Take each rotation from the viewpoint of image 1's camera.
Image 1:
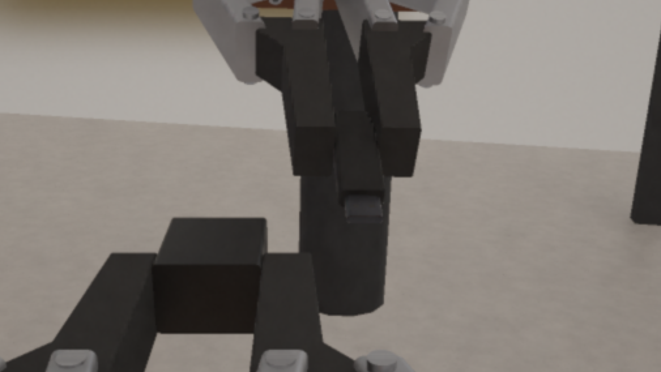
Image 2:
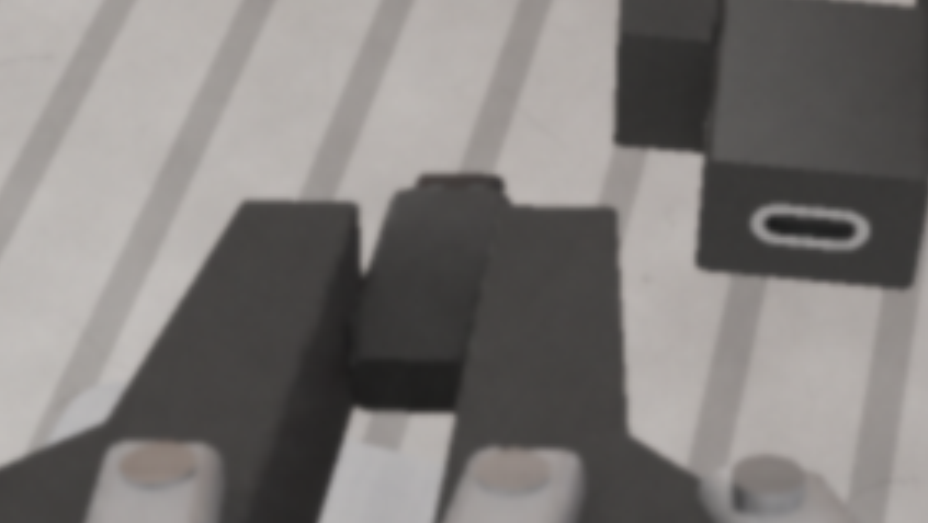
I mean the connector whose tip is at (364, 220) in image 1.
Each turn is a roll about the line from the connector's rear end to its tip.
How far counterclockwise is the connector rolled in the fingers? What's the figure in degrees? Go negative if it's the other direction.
0
